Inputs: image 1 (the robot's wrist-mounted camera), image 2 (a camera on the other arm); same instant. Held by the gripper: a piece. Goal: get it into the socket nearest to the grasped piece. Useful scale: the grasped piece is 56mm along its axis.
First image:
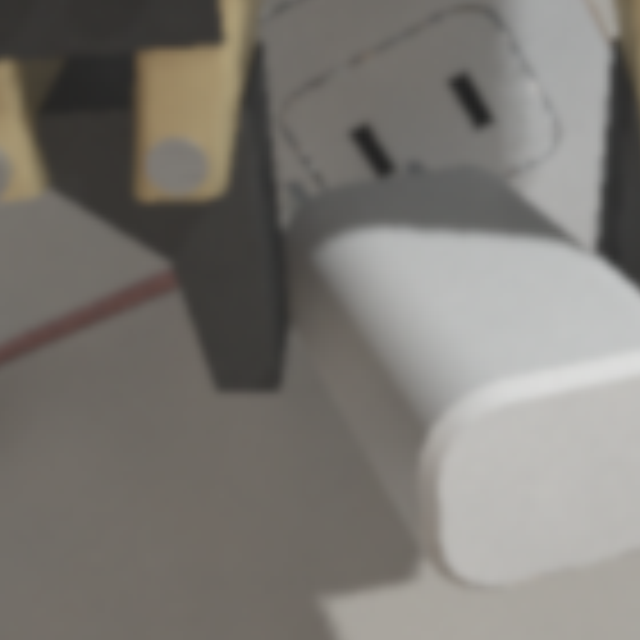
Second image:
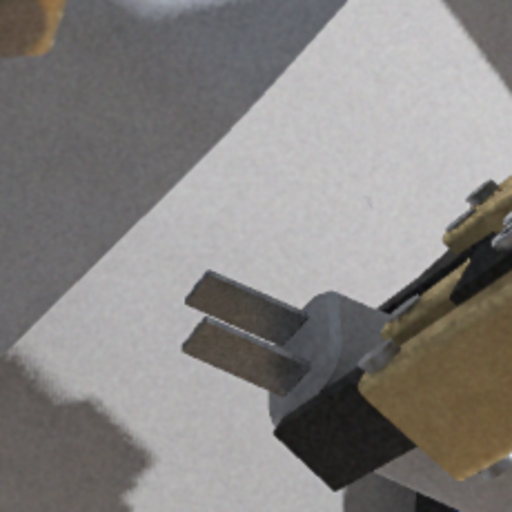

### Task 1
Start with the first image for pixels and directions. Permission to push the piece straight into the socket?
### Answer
Not yet. Swing the piece's rear end 15° left and 8° farther from the camera, pivoting on its tip. Turn it 27° counterclockwise, as seen from its rear end. Shift the piece 8 mm right. Then guide it straight in.
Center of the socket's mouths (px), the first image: (421, 126)
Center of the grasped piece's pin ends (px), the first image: (353, 198)
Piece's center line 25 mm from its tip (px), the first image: (434, 293)
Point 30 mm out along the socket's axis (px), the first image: (446, 267)
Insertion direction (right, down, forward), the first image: [-0.07, -0.66, 0.75]
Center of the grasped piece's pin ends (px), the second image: (193, 309)
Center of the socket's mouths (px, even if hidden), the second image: (128, 221)
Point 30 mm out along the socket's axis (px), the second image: (292, 349)
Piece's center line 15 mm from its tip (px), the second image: (292, 352)
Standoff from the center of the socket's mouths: 15 mm
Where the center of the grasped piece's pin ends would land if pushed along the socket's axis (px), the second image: (109, 243)
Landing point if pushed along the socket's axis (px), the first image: (349, 134)
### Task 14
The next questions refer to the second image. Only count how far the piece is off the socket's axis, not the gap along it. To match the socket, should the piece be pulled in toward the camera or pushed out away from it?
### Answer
Pushed out
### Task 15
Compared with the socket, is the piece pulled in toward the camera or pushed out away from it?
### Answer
Pulled in
